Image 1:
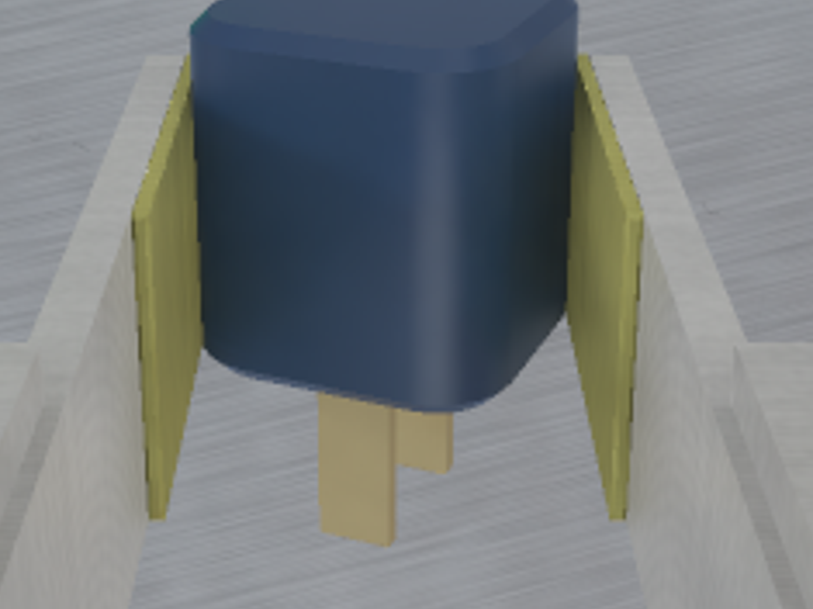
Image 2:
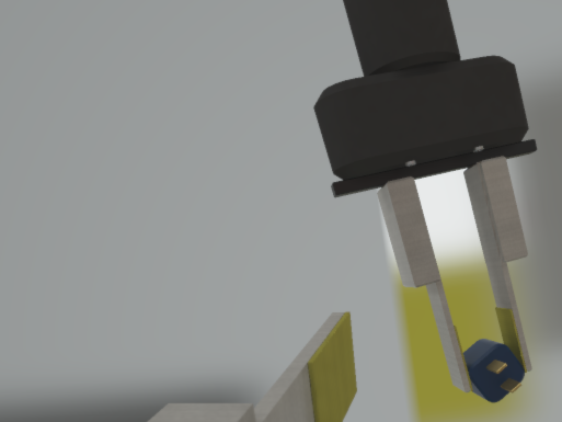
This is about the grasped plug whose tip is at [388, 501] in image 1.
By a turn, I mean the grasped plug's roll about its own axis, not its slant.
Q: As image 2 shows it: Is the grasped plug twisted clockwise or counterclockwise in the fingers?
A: counterclockwise

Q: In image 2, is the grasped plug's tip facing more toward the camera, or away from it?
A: toward
